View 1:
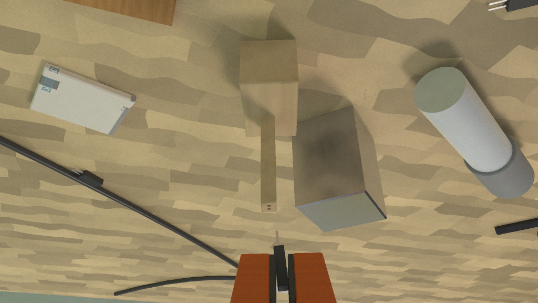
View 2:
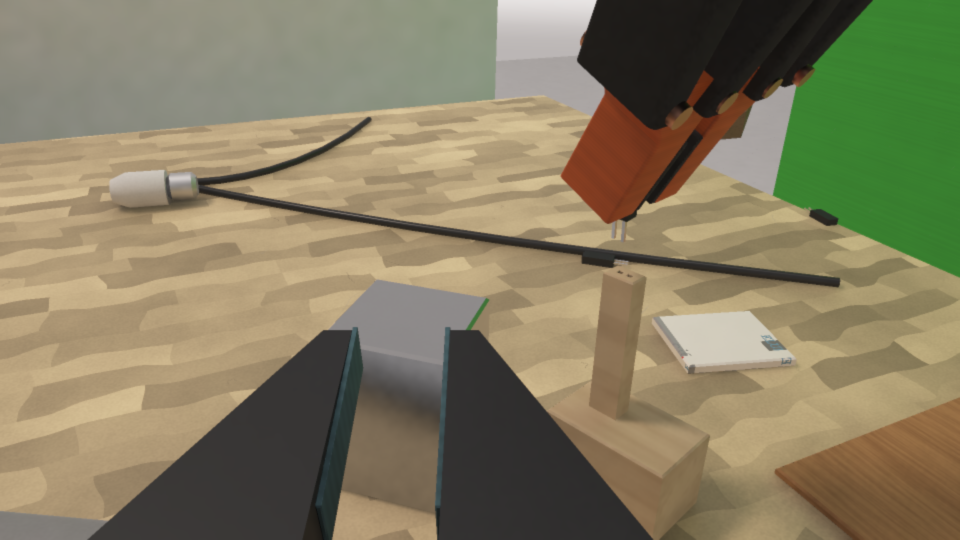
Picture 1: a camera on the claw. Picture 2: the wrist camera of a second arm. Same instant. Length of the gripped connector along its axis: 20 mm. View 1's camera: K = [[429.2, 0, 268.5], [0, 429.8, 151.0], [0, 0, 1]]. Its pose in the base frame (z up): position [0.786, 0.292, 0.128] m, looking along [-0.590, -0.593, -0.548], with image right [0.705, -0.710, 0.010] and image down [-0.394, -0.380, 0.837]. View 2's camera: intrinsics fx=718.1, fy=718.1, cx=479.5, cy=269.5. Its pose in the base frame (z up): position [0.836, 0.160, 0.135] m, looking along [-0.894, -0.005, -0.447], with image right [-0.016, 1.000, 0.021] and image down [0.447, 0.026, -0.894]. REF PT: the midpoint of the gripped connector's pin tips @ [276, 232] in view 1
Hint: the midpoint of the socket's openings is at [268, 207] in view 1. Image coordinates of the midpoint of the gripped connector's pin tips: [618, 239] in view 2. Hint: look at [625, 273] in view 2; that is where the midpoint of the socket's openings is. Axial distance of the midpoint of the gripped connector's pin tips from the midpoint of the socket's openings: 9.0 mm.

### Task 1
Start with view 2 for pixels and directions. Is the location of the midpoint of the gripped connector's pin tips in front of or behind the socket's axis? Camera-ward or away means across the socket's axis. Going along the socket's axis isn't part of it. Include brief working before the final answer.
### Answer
View 2: tip at [618, 239], socket at [625, 273]
View 1: tip at [276, 232], socket at [268, 207]
Let g be the gap along the axis, d the offset away from view 2's camera, and s the offset to the right in view 2
s ≈ -2.4 mm
In view 2 it looks 7.4 mm out along the axis: 0.9 g + 0.44 d = 7.4
In view 1 it looks 2.6 mm across the axis (right is positive): -0.84 d - 0.54 s = 2.6
Solving: g = 9.0 mm, d = -1.6 mm
=> In front

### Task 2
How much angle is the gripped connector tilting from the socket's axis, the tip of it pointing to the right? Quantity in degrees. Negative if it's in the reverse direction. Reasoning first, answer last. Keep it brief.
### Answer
Tip at [618, 239]
10 mm back along its center line: [621, 199]
If it were straight, that would be at [623, 197]
The difference has a component of 1.4 px to the left
At about 4.69 px/mm, that's 1.4 / 4.69 = 0.3 mm
Its tail end leans asin(0.3 / 10) = 2° that way, so its tip points to the right
=> 2
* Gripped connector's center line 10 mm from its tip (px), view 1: [280, 260]
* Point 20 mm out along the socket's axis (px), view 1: [269, 262]
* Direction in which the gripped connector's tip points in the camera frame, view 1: [-0.10, -0.82, 0.57]
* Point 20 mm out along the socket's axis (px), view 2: [635, 192]
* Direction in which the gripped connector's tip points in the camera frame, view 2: [0.03, 0.85, 0.52]
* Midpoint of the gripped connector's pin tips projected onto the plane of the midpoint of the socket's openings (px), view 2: [614, 275]
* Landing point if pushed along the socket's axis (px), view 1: [276, 208]
